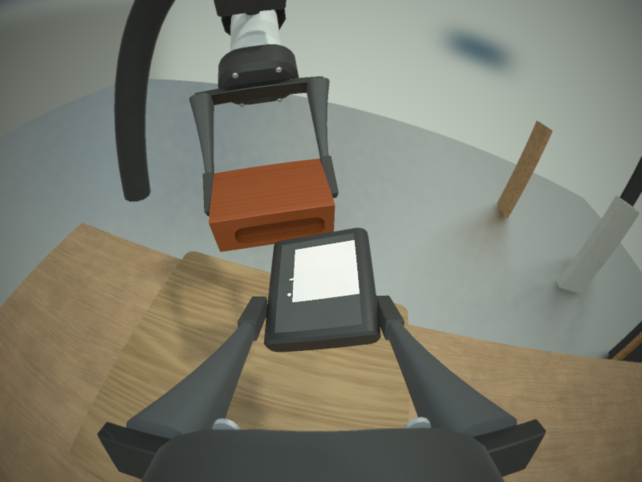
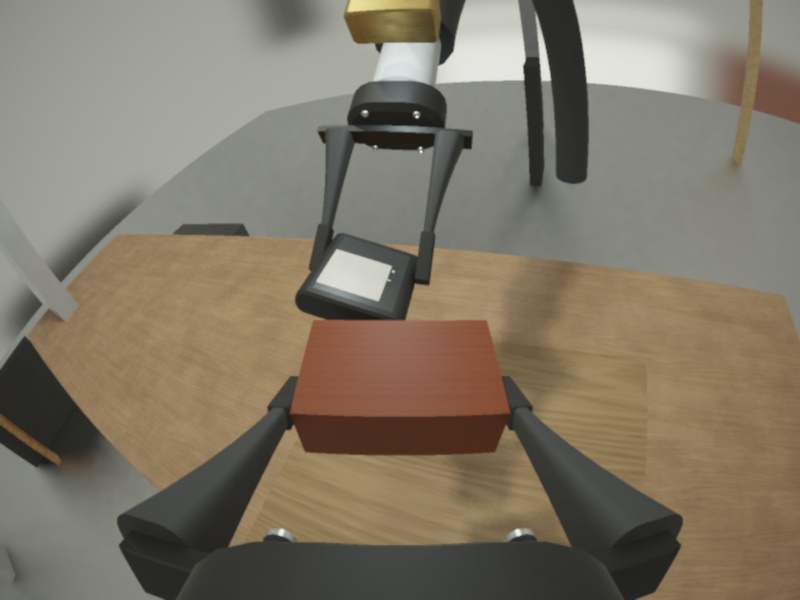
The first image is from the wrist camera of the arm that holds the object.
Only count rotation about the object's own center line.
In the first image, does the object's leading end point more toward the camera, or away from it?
Away
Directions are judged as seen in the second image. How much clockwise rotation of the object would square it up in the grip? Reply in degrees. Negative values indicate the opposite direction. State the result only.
-14
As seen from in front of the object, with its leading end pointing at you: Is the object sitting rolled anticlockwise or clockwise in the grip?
Clockwise
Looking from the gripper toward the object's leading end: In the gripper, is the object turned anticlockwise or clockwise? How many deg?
Anticlockwise, 14 deg
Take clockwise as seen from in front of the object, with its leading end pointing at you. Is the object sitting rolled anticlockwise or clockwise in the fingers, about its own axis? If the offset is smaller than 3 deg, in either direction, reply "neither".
Clockwise
